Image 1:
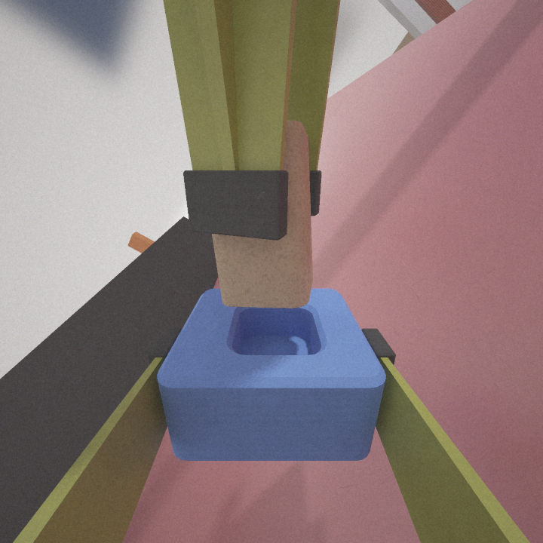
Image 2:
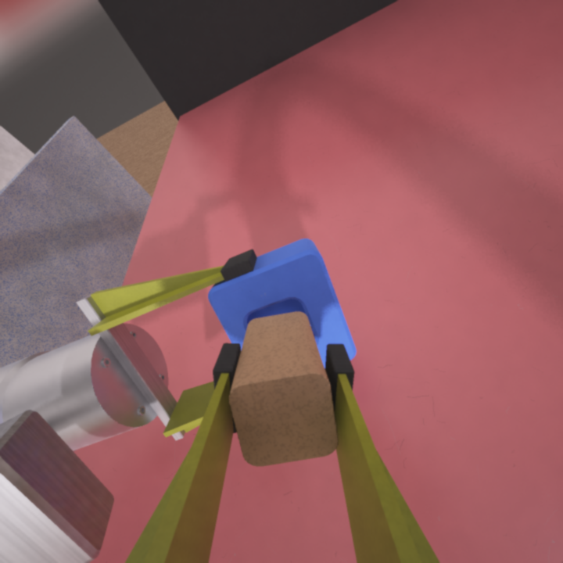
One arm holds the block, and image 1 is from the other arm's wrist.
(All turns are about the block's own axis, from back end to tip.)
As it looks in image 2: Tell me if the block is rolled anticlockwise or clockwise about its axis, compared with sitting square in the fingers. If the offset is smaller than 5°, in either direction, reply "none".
Anticlockwise
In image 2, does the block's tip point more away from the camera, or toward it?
Away
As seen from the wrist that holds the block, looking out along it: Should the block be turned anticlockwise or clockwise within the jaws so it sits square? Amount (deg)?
10° clockwise
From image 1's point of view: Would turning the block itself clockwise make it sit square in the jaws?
Yes
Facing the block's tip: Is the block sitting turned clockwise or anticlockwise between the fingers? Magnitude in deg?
10° clockwise
